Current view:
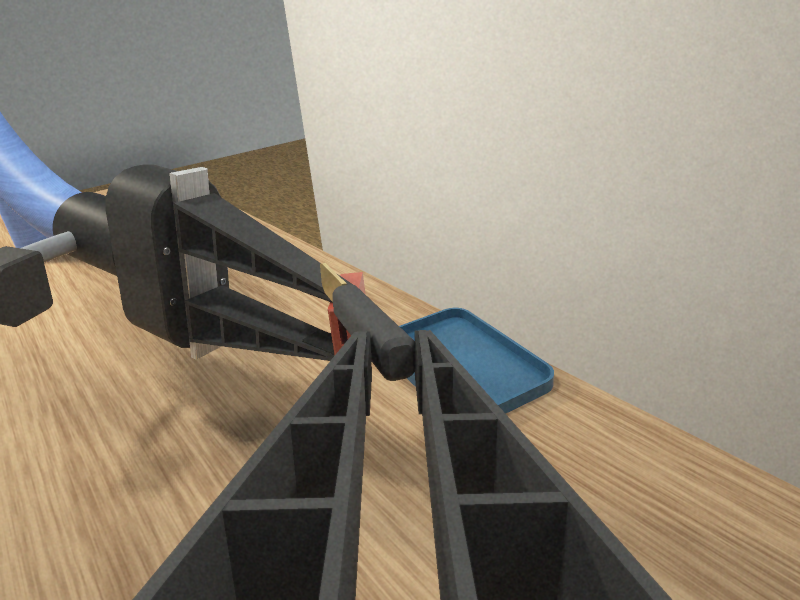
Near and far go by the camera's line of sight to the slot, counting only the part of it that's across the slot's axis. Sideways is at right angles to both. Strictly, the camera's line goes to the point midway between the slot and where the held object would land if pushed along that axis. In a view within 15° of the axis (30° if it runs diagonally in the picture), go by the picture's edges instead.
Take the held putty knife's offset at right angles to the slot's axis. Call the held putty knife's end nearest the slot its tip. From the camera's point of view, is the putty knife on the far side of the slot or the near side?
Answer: The near side
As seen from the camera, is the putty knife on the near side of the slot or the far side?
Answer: near
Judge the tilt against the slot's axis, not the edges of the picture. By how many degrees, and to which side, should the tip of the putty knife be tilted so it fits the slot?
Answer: 18° to the right
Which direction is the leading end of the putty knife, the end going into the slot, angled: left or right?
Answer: left
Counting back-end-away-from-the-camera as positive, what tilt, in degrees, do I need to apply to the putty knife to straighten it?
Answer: 11 degrees
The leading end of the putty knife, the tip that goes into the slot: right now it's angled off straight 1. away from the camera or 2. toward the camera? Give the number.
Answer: 1
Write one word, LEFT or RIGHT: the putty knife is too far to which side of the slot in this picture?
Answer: LEFT
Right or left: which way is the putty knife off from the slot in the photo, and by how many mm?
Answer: Left, 19 mm
